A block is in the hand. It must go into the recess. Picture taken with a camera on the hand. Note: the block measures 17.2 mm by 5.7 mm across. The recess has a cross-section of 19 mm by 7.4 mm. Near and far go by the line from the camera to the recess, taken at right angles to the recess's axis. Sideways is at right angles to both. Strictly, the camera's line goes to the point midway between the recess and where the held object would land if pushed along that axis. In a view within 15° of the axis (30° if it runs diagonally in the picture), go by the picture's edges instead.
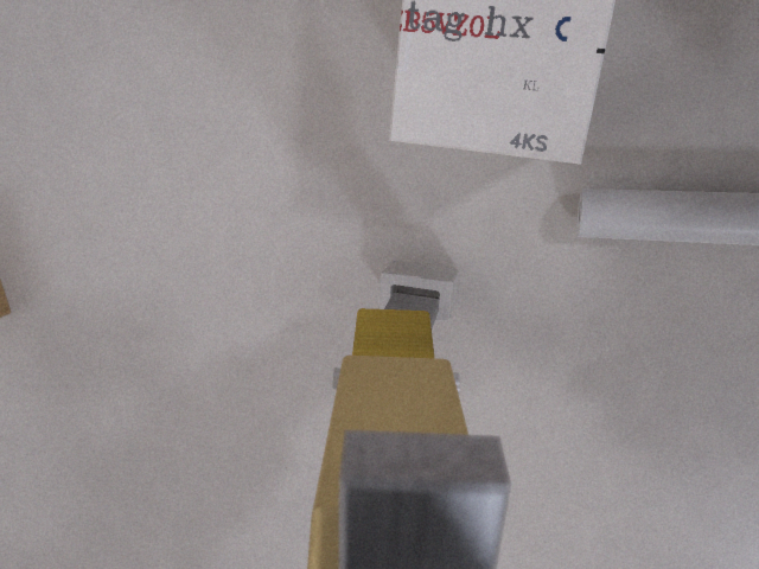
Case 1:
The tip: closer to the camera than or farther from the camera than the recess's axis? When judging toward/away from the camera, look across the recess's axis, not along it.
Closer

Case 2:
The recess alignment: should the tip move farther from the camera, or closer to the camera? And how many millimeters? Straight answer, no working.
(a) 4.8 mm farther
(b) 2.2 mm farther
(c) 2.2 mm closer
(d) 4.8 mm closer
b

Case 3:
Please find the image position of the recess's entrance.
(414, 296)

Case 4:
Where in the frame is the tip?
(415, 301)

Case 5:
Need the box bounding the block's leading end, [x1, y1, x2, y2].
[394, 293, 437, 310]

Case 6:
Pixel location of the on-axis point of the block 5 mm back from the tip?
(412, 308)

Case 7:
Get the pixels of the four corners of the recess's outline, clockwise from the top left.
(390, 284), (440, 291), (438, 309), (389, 302)

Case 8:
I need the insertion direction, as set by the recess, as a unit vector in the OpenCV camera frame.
[0.26, -0.31, 0.92]

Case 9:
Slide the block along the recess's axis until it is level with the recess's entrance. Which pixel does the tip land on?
(420, 294)
